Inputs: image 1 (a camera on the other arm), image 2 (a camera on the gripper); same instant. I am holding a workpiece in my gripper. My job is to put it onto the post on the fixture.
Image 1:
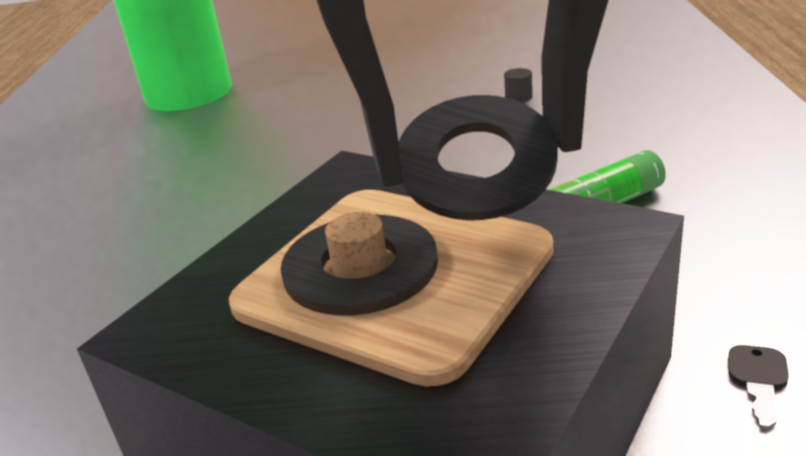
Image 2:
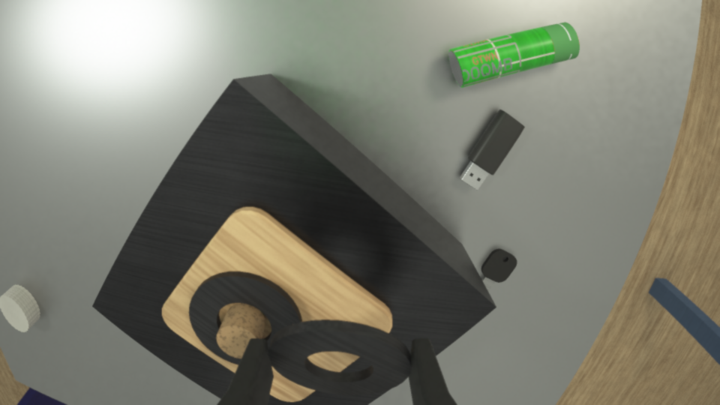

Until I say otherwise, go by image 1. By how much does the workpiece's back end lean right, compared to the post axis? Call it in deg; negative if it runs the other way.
-2
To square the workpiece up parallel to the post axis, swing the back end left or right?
right
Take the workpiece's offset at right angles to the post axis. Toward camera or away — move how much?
11.7 mm toward the camera.
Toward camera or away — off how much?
11.7 mm away from the camera.
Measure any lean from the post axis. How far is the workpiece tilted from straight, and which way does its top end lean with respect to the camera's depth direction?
19 degrees, top end toward the camera
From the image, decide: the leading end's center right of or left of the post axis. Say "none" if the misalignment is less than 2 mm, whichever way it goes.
right
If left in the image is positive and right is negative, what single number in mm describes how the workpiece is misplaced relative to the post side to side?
-42.0 mm
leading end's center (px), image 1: (476, 159)
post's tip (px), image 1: (353, 226)
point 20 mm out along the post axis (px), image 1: (344, 172)
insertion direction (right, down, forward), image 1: [0.11, 0.85, 0.52]
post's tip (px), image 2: (237, 342)
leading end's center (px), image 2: (339, 357)
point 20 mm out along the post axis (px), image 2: (225, 376)
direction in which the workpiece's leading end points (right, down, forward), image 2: [0.07, -0.63, 0.77]
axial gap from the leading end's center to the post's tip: 12.8 mm
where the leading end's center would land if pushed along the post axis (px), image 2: (340, 335)
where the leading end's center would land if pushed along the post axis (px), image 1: (478, 193)
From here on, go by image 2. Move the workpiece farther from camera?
Yes
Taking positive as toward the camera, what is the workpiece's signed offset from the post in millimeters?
+16.8 mm
